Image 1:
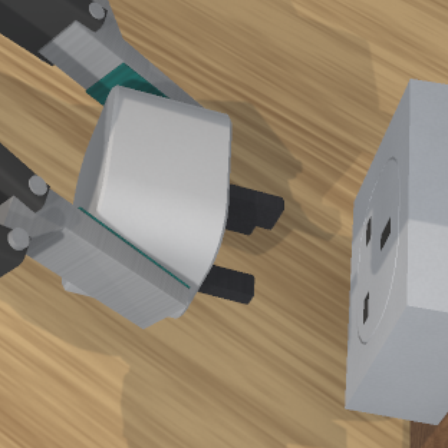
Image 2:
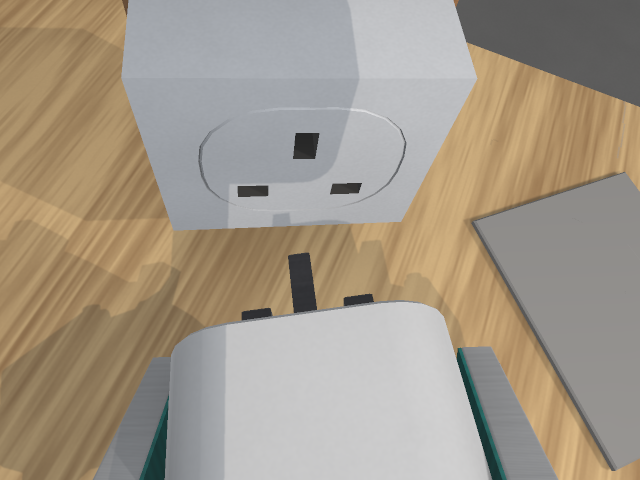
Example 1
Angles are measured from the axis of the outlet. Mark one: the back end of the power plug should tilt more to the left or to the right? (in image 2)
left

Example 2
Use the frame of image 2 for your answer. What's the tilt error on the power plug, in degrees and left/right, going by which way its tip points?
2° left

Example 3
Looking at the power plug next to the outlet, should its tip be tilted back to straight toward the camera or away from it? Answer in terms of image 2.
Its tip should be tilted back toward the camera.

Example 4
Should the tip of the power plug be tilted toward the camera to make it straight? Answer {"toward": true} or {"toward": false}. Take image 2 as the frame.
{"toward": true}

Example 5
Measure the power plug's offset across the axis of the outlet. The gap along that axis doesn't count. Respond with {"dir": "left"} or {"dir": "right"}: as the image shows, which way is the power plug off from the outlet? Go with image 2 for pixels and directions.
{"dir": "left"}

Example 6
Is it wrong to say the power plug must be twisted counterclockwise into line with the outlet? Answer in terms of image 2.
Yes

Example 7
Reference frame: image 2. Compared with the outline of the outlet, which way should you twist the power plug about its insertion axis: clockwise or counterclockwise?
Twist it clockwise.

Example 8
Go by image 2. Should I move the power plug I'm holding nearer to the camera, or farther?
I should move it nearer.

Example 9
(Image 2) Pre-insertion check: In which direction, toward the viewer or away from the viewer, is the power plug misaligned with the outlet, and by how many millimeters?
Away from the viewer, 3.1 mm

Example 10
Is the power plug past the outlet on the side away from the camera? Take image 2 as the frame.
Yes
